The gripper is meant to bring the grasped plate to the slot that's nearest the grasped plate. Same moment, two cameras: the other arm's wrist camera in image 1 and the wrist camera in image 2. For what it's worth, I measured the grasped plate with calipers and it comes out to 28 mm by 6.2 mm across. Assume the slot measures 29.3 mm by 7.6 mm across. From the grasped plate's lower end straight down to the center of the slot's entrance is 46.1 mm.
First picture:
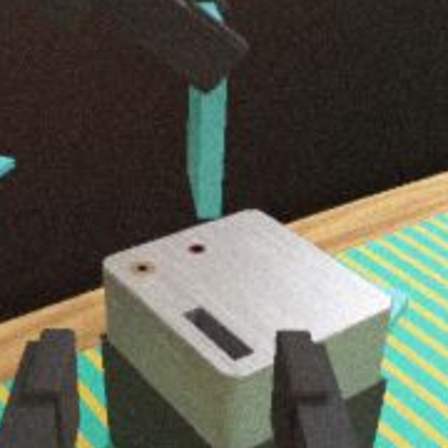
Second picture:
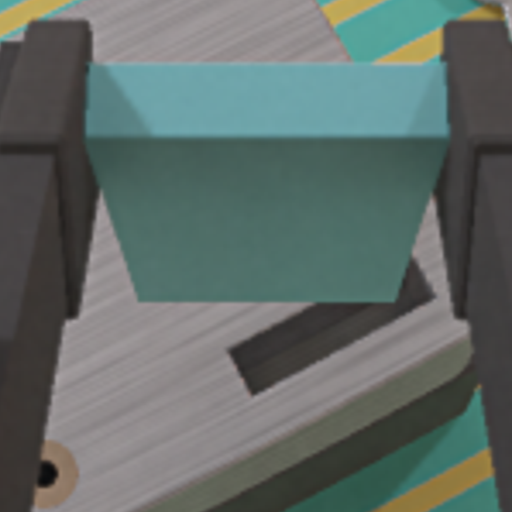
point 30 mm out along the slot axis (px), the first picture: [218, 251]
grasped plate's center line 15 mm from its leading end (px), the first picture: [204, 147]
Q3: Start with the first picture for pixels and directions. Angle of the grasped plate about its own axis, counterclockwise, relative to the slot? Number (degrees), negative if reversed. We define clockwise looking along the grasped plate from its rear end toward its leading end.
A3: -28
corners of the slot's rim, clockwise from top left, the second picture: [226, 349], [410, 251], [437, 297], [252, 396]
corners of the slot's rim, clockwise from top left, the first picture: [181, 313], [200, 306], [254, 351], [234, 360]
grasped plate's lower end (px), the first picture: [203, 192]
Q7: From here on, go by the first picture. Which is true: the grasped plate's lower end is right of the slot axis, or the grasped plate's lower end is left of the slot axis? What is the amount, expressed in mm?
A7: 4.9 mm left
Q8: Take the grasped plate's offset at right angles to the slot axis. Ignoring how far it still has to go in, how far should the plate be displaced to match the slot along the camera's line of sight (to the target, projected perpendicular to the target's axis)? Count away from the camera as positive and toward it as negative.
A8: -6.0 mm
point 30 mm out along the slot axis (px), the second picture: [329, 273]
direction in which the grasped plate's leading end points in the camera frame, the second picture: [0.00, 0.39, 0.92]
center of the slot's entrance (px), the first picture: [216, 332]
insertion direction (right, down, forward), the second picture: [0.06, 0.37, 0.93]
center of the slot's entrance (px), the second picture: [332, 323]
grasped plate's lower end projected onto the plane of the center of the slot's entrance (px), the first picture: [201, 320]
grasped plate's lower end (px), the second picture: [266, 275]
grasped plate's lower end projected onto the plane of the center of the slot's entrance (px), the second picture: [284, 352]
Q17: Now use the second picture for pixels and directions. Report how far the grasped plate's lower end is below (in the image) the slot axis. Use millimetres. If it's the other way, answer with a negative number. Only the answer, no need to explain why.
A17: 4.0
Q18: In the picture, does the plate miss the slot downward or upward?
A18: It misses downward in the picture.
